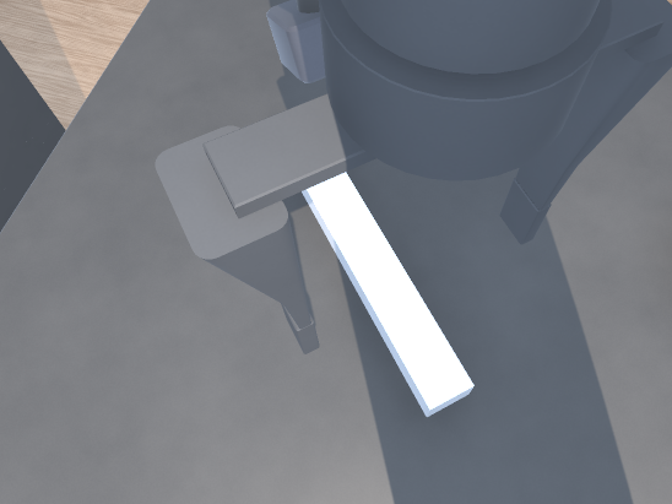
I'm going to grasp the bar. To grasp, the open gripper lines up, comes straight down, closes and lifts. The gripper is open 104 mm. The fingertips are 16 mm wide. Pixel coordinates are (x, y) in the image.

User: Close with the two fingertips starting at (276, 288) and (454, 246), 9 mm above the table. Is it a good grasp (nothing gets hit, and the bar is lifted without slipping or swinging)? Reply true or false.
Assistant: true
